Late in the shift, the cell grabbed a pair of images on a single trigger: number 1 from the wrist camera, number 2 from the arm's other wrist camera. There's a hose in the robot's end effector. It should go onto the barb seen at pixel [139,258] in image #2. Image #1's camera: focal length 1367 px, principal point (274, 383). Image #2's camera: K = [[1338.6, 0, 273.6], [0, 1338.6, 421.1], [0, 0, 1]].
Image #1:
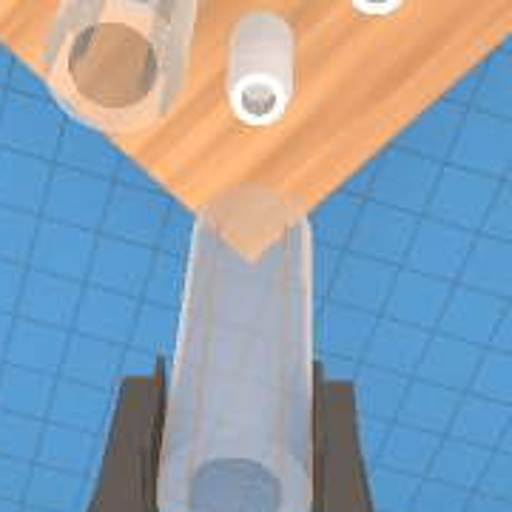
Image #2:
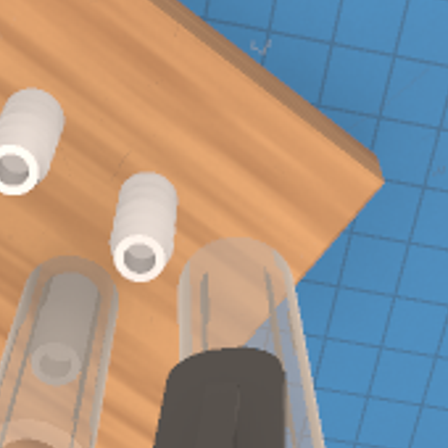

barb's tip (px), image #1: (258, 99)
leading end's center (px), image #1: (252, 237)
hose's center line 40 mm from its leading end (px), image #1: (238, 433)
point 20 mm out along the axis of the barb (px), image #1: (254, 164)
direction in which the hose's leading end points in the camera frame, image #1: [0.02, -0.57, 0.82]
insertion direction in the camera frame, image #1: [0.01, -0.54, 0.84]
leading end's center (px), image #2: (236, 289)
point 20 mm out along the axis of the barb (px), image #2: (129, 324)
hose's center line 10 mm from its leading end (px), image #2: (239, 324)
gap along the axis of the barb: 12 mm
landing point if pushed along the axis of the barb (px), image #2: (235, 250)
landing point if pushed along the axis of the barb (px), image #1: (254, 194)
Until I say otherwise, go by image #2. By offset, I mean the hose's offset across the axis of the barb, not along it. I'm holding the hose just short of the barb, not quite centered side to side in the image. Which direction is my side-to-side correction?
Leftward.
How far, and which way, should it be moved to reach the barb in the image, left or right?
13 mm left
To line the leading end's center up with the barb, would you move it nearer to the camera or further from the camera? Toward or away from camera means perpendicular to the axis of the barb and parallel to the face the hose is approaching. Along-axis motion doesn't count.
further
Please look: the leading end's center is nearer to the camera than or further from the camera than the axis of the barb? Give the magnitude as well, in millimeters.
nearer, 2 mm
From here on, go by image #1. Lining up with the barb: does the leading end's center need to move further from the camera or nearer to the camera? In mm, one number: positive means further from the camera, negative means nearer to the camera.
-13
